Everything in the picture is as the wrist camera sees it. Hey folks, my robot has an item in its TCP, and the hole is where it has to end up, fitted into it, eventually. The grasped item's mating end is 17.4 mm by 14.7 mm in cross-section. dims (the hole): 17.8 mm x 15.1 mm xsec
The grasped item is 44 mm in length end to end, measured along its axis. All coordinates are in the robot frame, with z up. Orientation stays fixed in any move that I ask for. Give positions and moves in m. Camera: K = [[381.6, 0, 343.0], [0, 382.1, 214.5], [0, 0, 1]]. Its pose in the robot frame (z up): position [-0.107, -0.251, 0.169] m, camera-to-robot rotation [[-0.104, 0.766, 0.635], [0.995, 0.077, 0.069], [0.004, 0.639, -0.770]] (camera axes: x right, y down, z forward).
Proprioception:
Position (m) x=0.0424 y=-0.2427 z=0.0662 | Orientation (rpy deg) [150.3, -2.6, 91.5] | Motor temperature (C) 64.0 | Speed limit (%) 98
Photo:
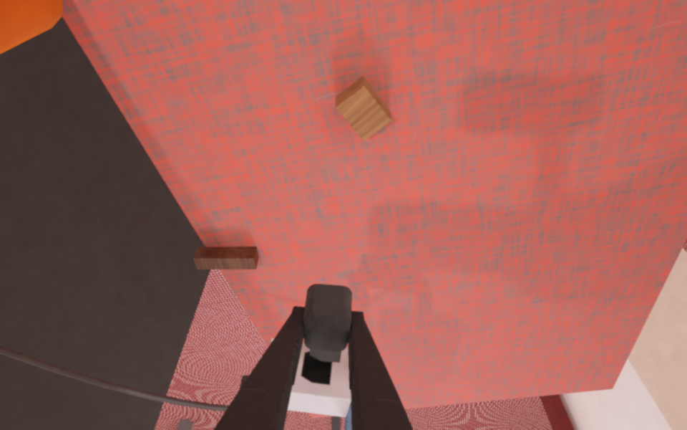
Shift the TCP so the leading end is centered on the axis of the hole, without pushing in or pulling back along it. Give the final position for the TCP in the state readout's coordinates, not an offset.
x=0.0426 y=-0.2458 z=0.0682
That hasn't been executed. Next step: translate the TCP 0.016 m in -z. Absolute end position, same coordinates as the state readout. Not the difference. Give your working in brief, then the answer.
Now at x=0.0424 y=-0.2427 z=0.0662
Move by x=0.0000 y=0.0000 z=-0.0160
x: 0.0424 + 0.0000 = 0.0424
y: -0.2427 + 0.0000 = -0.2427
z: 0.0662 - 0.0160 = 0.0502
Final answer: x=0.0424 y=-0.2427 z=0.0502
